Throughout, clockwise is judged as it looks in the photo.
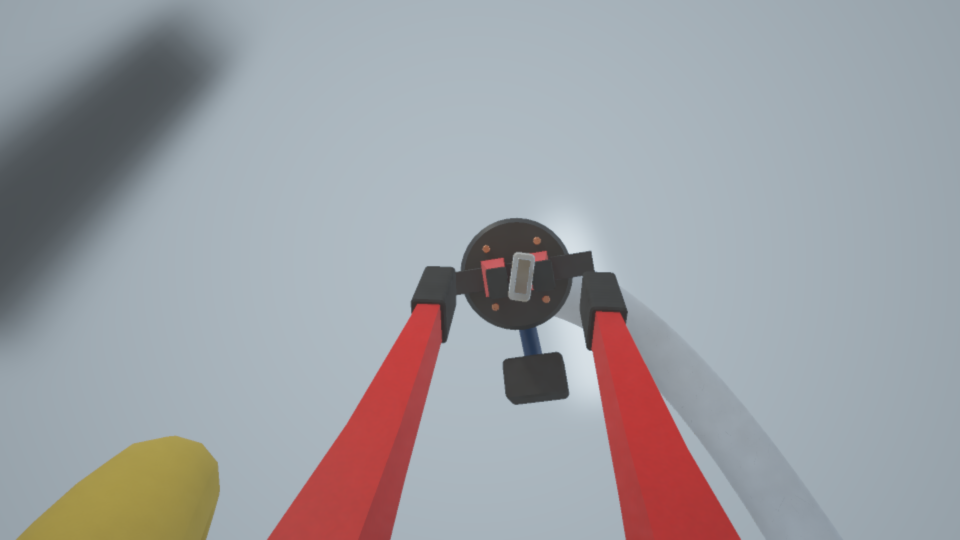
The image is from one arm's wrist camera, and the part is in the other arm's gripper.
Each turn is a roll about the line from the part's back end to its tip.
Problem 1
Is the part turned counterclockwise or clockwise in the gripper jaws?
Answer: clockwise
